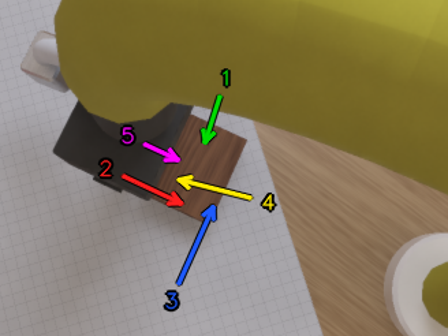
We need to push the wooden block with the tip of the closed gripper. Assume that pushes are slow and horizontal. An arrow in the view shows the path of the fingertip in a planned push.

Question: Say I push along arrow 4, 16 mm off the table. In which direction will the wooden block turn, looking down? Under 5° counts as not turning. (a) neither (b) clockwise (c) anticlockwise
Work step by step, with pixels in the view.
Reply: The push goes from (250, 197) to (179, 179).
In the view, it goes mostly left.
The center of mass is at (196, 169).
The push's line passes below the center of mass.
Pushing left, below the center of mass, turns it clockwise.
Answer: b
